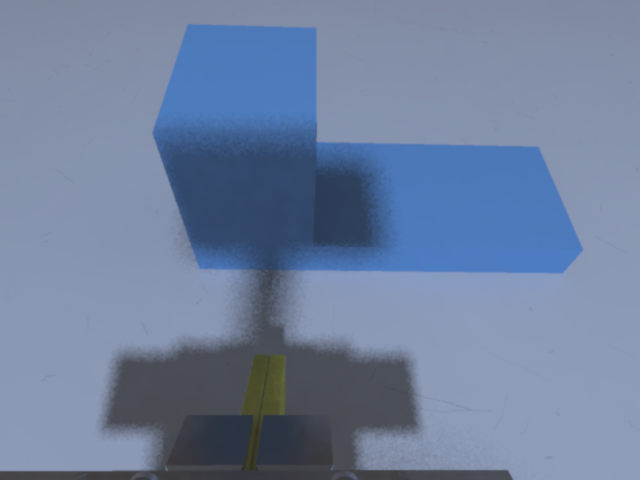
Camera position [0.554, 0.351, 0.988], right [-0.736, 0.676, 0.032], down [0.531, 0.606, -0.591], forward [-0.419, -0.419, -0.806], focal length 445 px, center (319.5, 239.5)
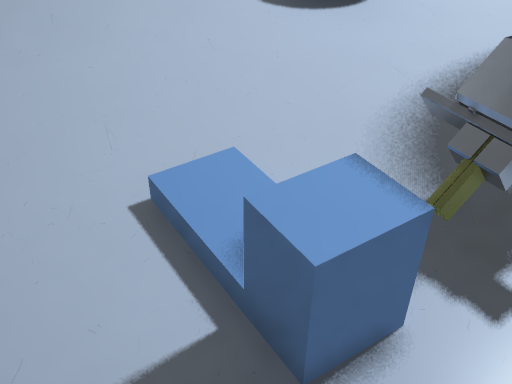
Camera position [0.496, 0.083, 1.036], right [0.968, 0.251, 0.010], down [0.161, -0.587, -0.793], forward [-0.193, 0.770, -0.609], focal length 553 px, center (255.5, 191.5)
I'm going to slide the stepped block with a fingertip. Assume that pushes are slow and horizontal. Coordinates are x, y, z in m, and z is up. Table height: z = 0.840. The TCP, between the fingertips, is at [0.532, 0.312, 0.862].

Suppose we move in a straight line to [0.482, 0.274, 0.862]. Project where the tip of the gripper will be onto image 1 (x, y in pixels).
[311, 212]

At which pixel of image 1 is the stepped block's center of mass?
[322, 174]

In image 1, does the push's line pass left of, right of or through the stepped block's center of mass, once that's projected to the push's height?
Through it

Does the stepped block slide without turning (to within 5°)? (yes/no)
yes

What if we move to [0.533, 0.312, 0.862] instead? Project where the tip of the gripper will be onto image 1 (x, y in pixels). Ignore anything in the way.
[266, 379]

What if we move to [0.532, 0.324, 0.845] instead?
[297, 424]

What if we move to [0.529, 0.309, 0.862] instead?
[271, 363]
